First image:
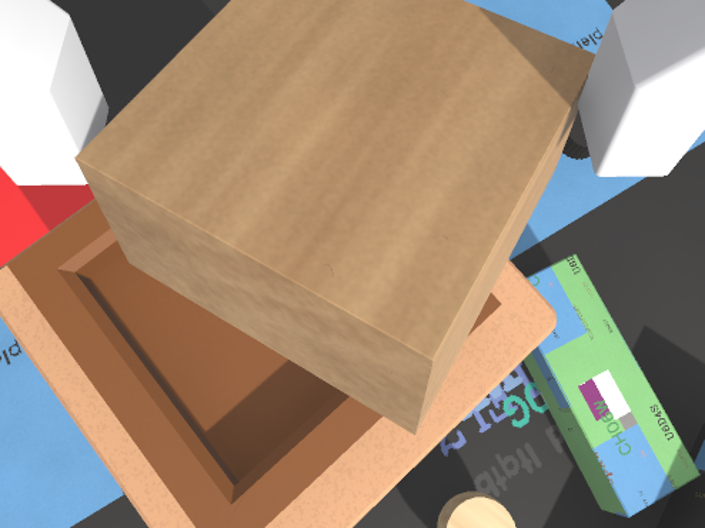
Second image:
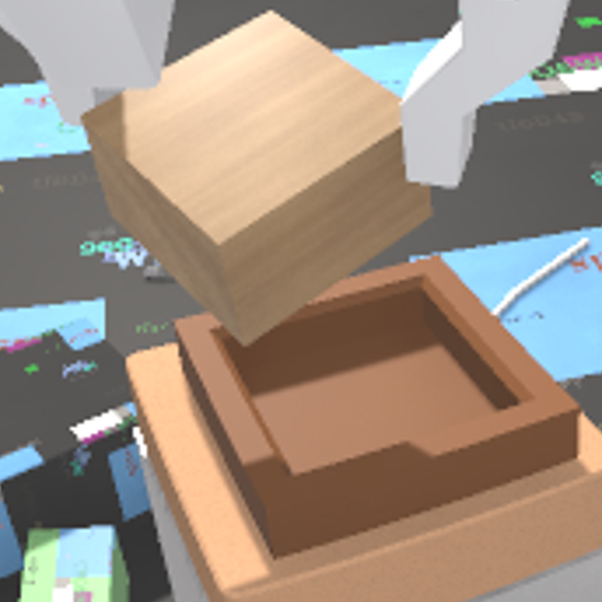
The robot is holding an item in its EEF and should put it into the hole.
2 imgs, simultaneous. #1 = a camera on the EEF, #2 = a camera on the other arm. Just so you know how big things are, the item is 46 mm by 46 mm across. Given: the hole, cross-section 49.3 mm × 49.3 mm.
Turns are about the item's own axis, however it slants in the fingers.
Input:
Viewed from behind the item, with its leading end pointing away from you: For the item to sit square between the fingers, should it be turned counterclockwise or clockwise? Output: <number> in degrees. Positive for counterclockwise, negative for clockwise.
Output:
32
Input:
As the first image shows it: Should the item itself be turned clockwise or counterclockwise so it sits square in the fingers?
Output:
counterclockwise
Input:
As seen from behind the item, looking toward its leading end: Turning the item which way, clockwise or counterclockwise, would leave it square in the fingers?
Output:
counterclockwise
